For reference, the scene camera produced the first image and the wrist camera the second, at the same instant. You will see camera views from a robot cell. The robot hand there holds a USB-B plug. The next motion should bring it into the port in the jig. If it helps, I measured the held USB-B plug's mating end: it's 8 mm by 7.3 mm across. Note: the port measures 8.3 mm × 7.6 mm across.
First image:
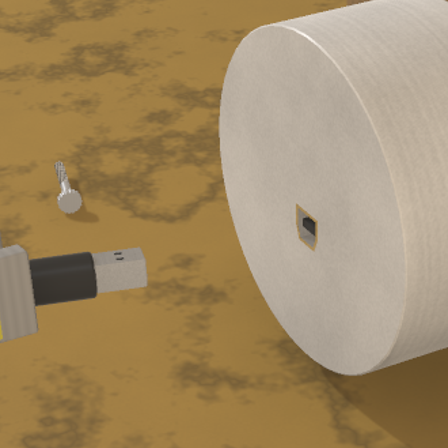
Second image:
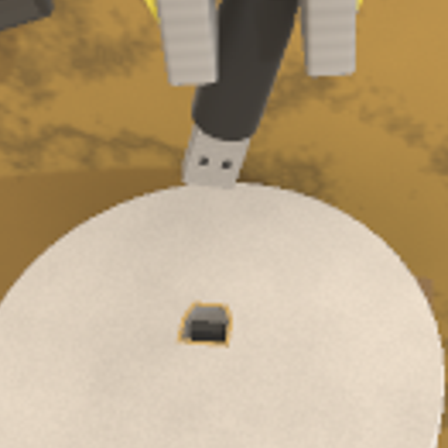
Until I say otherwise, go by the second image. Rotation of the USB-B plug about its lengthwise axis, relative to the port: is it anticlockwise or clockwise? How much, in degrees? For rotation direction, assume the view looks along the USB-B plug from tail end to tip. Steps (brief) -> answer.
Across its tip, its midline runs from [182, 166] to [232, 173]
Matched to the port, that would run from [183, 163] to [231, 176]
So it's rolled about 10° anticlockwise
Answer: 10° anticlockwise
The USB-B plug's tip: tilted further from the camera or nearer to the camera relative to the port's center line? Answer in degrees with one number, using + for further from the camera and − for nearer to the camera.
+3
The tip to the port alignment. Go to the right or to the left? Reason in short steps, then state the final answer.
Tip at [207, 170], port at [206, 323]
Gap along the axis ≈ 41.7 mm
Pushed straight in, it lands at [226, 322]
Its miss has a component of 20.1 px to the right
Scale that way ≈ 5.34 px/mm
Offset = 20.1 / 5.34 = 3.8 mm
Answer: Left
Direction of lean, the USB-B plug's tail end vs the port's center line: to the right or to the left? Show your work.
Tip at [207, 170]
30 mm back along its center line: [253, 24]
If it were straight, that would be at [188, 18]
The difference has a component of 63.6 px to the right
At about 7.31 px/mm, that's 63.6 / 7.31 = 8.7 mm
Its tail end leans asin(8.7 / 30) = 17° that way, so its tip points to the left
Answer: Right
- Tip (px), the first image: [144, 267]
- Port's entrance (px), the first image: [306, 228]
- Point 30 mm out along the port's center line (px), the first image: [196, 260]
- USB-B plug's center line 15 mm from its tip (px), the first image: [81, 276]
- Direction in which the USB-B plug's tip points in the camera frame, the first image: [0.99, -0.13, 0.09]
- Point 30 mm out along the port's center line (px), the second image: [190, 219]
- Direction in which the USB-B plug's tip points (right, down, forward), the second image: [-0.27, 0.71, 0.65]
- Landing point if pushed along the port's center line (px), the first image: [298, 224]
